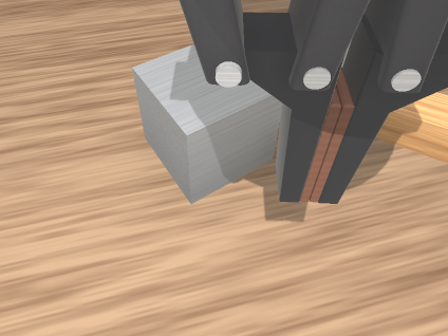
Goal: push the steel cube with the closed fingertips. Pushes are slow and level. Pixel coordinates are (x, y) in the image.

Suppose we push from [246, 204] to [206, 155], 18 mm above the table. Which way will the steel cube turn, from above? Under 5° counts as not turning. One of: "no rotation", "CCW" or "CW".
CW
